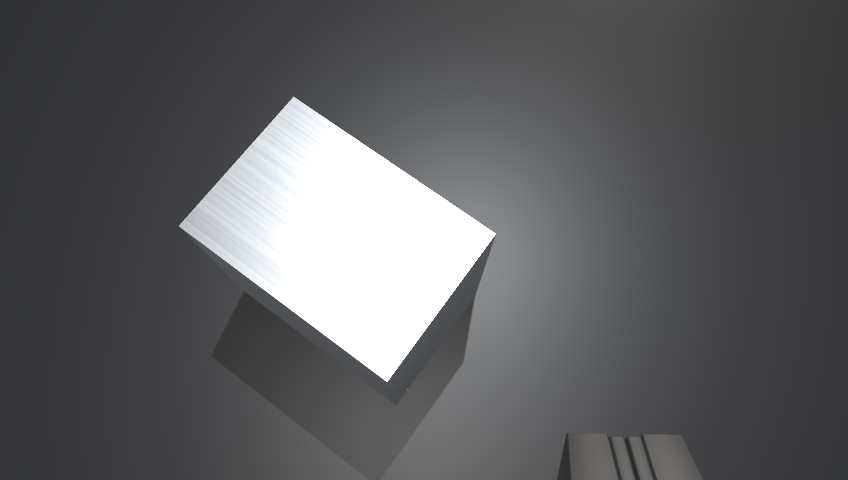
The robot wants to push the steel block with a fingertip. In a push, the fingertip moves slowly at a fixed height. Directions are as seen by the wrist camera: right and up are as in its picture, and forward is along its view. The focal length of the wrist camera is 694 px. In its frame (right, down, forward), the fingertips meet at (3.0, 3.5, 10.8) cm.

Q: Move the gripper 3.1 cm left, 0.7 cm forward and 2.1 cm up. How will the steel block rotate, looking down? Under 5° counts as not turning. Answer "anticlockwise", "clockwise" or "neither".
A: neither

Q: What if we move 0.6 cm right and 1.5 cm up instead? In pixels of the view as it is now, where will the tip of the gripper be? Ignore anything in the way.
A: (656, 367)

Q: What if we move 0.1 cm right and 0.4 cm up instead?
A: (624, 438)
